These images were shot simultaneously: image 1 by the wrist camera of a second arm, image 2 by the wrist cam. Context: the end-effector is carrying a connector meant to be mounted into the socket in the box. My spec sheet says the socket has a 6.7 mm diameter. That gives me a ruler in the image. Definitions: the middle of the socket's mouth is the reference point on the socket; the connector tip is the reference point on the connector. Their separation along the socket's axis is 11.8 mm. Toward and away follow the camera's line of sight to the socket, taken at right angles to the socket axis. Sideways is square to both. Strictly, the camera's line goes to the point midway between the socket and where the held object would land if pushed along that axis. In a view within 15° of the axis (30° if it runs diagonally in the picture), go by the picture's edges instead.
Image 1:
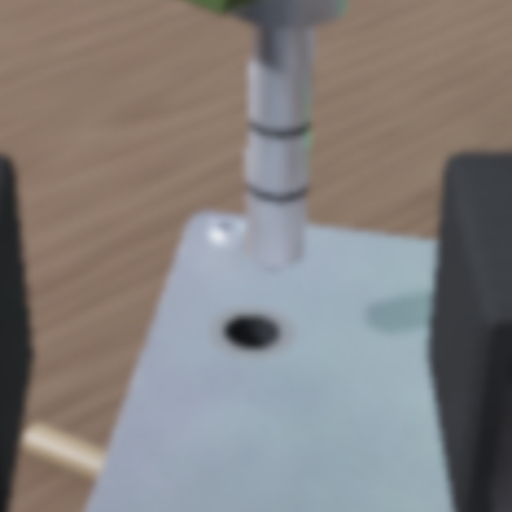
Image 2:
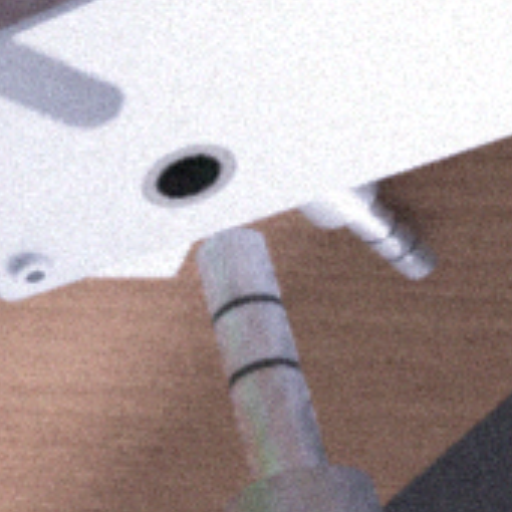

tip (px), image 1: (274, 258)
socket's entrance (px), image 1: (252, 332)
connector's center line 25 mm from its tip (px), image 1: (282, 49)
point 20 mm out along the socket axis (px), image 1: (261, 183)
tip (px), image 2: (227, 241)
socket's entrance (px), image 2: (188, 176)
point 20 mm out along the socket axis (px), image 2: (232, 322)
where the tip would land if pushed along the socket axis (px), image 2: (201, 157)
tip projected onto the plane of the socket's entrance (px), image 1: (268, 343)
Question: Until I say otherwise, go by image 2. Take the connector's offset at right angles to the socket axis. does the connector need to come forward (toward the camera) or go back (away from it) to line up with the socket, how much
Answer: back, 2.2 mm
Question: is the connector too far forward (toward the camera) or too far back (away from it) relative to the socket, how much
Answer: too far forward, 2.2 mm
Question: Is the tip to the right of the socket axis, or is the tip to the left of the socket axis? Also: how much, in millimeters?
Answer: right, 1.7 mm
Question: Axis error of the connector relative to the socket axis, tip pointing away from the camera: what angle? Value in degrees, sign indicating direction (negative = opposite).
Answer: -1.7
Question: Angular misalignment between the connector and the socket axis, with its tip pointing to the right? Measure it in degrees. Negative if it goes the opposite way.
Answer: 1.5
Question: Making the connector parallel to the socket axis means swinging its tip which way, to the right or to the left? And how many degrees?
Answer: left, 1.5°
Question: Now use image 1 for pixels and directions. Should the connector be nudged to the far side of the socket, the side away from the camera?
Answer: Yes
